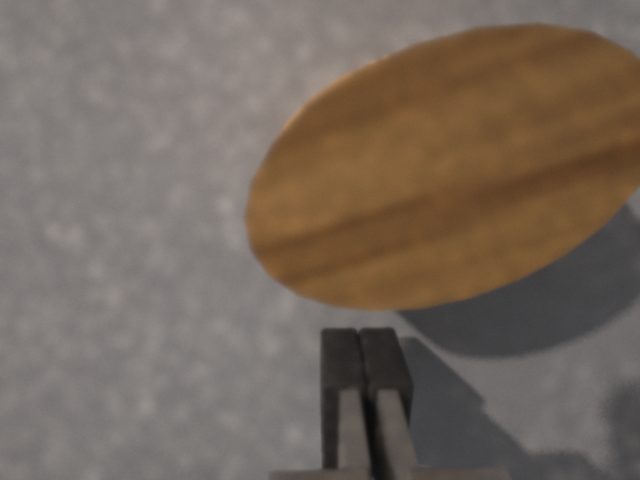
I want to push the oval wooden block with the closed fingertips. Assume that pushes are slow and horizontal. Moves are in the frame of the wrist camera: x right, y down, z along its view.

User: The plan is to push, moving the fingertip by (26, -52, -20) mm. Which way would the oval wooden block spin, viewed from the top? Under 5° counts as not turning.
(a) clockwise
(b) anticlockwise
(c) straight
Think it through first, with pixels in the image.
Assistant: The push goes from (355, 371) to (504, 130).
In the image, it goes mostly up.
The center of mass is at (416, 164). Projected to the push's height, it's at (404, 156).
The push's line passes right of the center of mass.
Pushing up, right of the center of mass, turns it counterclockwise.
Answer: b

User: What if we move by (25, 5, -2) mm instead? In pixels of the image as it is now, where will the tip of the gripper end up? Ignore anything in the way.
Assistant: (465, 397)
